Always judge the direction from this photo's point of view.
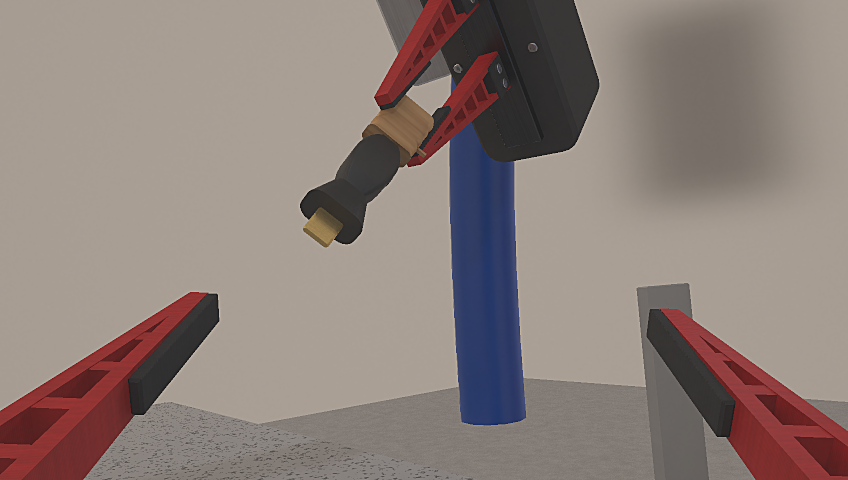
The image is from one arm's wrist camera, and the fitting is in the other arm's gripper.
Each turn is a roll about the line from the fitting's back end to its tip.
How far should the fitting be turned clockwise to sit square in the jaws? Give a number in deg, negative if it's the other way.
30
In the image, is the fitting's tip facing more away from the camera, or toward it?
Toward
